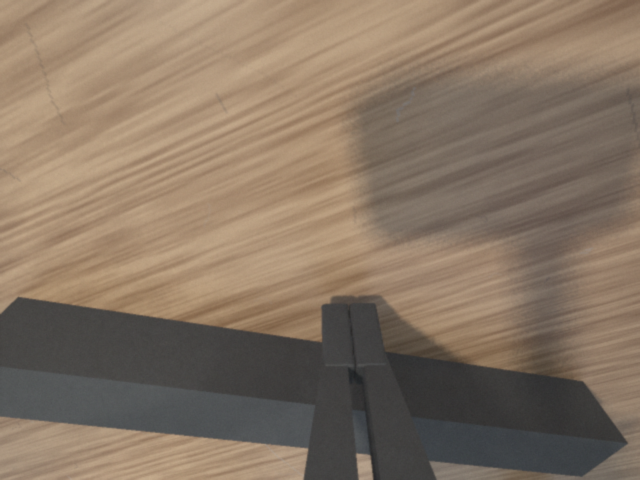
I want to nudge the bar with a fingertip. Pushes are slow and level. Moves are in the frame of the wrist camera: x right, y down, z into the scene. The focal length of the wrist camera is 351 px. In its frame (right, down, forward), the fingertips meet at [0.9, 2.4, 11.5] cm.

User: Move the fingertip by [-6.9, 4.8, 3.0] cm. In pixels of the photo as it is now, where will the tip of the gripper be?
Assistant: [175, 413]

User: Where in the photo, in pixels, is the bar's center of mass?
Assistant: [326, 395]

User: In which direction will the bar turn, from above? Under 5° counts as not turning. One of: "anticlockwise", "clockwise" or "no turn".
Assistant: anticlockwise
